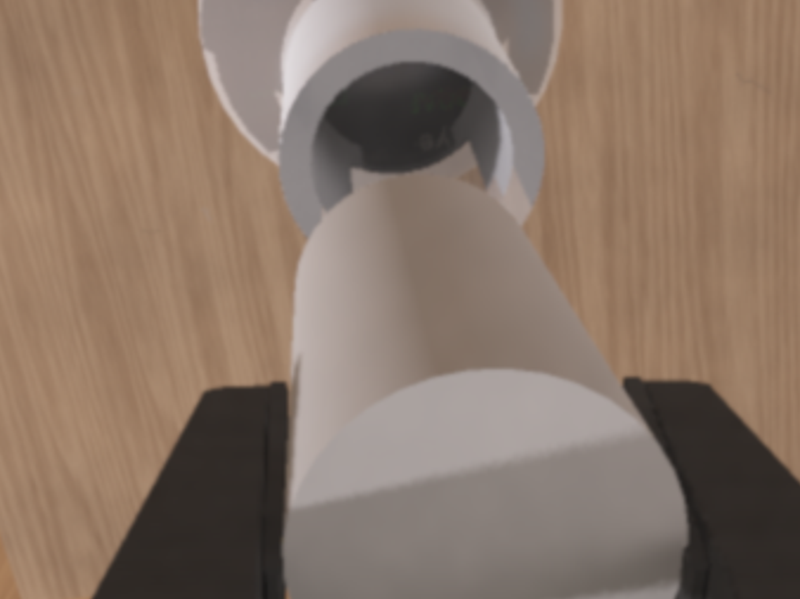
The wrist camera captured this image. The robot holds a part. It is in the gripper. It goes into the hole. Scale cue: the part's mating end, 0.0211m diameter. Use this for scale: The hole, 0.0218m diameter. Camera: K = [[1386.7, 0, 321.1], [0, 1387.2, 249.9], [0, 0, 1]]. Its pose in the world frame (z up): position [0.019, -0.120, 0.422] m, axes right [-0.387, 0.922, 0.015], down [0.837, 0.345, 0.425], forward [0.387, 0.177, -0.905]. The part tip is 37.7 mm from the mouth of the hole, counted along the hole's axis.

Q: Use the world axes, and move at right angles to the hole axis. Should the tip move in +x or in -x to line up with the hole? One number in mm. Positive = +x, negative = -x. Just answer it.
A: 0
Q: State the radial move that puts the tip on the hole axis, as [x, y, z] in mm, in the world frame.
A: [-0.3, 2.1, 0.1]
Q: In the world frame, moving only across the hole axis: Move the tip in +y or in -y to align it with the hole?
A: +y
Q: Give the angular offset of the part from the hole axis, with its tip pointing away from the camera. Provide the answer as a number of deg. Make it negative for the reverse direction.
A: 0
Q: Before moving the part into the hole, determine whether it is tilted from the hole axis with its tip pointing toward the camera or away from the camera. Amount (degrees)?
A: 0°
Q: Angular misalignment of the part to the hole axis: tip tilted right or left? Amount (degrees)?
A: left, 2°
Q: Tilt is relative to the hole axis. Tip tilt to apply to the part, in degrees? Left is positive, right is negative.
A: -2°
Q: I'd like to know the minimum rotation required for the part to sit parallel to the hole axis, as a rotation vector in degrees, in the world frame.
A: [1, 1, 0]
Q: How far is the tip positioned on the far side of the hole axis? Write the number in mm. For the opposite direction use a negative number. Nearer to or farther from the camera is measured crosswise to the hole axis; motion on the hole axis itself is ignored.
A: -1
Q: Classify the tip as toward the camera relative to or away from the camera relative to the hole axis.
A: toward
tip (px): (416, 290)
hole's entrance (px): (411, 160)
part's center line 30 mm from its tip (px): (463, 469)
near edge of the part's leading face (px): (393, 176)
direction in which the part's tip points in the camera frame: [-0.03, -0.34, 0.94]
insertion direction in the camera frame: [0.00, -0.35, 0.94]
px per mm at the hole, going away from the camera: 8.9
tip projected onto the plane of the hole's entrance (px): (392, 156)
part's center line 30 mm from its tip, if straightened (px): (449, 474)
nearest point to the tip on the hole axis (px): (441, 295)
